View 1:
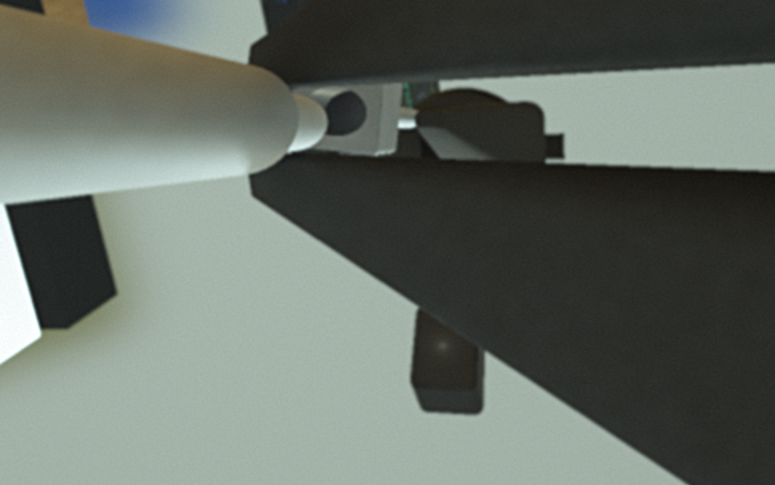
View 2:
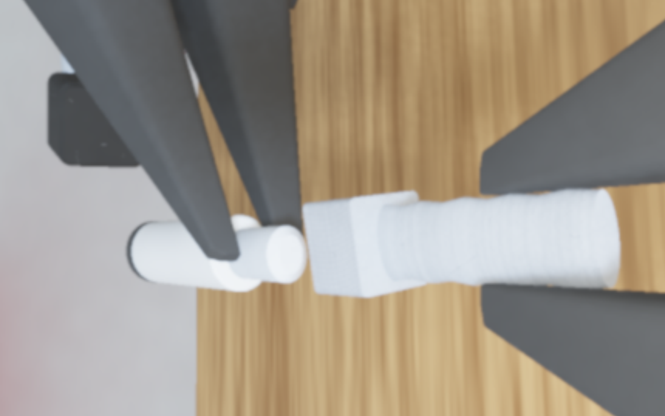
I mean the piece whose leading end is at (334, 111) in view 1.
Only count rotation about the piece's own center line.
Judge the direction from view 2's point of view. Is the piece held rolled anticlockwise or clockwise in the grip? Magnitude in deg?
Anticlockwise, 8°
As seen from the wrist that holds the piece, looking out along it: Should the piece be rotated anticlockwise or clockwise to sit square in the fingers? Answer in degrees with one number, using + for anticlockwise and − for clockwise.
-8
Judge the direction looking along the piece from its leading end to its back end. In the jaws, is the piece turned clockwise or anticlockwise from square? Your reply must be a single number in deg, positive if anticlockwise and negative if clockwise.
-8
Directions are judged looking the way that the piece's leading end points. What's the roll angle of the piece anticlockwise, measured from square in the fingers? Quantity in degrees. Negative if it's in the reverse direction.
8
